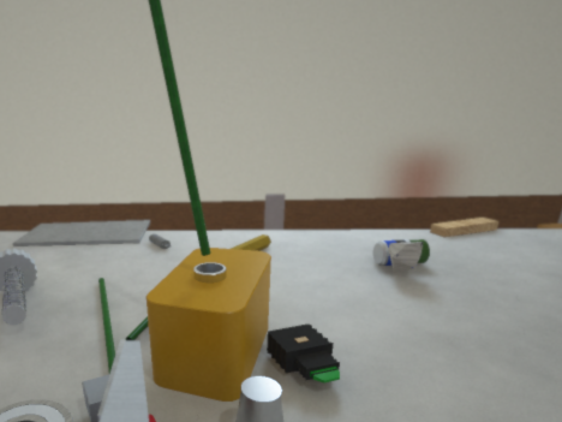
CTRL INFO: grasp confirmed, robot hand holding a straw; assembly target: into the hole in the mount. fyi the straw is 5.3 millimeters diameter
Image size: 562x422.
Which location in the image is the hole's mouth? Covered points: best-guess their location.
[209, 268]

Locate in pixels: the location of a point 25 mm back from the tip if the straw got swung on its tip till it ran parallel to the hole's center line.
[205, 209]

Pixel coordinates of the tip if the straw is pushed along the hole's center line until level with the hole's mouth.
[206, 268]

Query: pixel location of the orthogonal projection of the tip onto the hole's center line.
[209, 253]

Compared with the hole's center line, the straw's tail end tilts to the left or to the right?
left

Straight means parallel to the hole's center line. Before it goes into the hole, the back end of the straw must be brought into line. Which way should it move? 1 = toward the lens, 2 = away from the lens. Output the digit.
2

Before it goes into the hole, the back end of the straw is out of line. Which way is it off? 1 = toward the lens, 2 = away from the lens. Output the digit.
1

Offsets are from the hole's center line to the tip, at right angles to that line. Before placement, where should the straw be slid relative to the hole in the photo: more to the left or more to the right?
It should be slid more to the right.

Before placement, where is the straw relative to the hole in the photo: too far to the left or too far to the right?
It's too far to the left.
